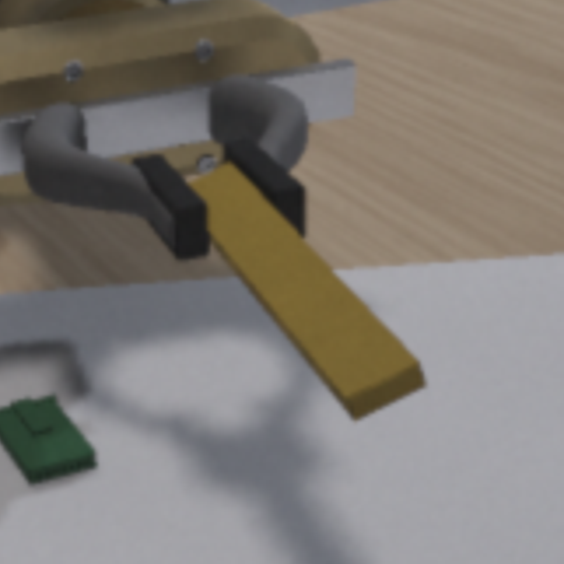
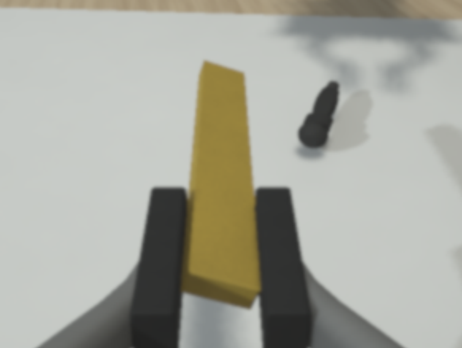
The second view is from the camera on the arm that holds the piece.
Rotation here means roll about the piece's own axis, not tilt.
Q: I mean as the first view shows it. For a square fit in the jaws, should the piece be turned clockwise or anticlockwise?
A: Clockwise

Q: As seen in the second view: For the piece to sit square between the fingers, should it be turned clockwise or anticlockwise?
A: Anticlockwise
